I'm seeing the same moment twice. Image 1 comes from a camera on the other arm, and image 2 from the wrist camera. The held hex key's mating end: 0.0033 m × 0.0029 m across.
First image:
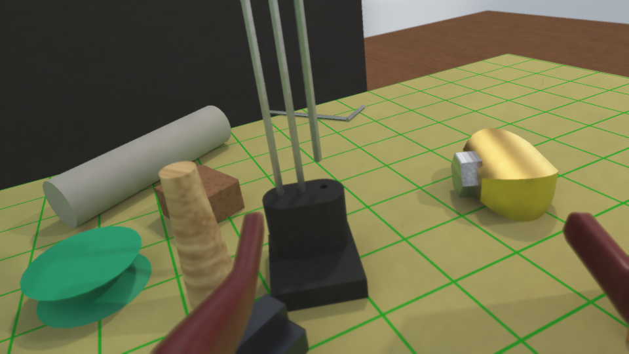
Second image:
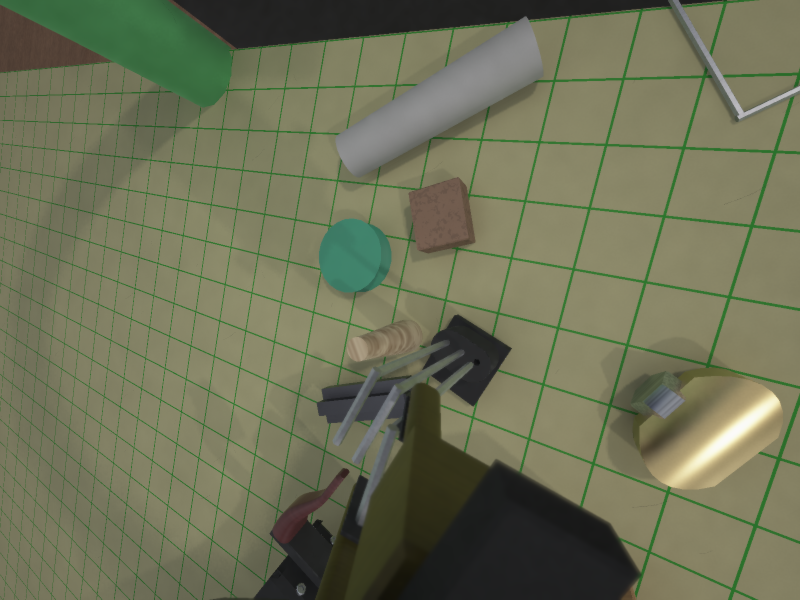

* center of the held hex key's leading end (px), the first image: (318, 160)
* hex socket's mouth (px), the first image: (323, 186)
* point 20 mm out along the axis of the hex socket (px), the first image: (318, 143)
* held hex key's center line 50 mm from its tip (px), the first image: (302, 34)
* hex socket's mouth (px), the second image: (476, 362)
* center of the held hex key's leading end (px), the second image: (470, 364)
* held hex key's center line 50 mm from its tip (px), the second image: (434, 395)
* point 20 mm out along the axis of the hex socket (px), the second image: (467, 370)
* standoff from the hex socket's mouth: 12.1 mm
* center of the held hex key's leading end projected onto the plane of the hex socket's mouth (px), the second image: (475, 360)
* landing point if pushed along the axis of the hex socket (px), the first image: (321, 186)
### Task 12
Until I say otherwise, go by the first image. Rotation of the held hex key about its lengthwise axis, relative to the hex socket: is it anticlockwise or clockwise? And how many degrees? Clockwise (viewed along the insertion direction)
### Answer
Hard to tell from this view: somewhere between 3° anticlockwise and 40° anticlockwise. A closer look or another angle would help.
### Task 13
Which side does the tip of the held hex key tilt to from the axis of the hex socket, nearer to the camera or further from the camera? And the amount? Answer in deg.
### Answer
further, 2°
